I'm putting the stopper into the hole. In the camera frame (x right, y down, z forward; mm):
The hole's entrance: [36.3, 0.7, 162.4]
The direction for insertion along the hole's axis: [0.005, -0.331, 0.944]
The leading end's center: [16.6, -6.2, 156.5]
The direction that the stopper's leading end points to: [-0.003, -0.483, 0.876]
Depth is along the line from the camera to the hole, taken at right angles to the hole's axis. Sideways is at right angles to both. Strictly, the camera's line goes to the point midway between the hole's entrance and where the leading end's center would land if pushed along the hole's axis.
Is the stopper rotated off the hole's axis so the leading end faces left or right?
Right

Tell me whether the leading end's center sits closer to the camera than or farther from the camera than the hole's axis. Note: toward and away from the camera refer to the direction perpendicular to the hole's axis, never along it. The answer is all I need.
Closer

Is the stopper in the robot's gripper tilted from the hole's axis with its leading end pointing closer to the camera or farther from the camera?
Closer

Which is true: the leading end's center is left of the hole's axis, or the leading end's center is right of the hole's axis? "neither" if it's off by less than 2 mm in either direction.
Left
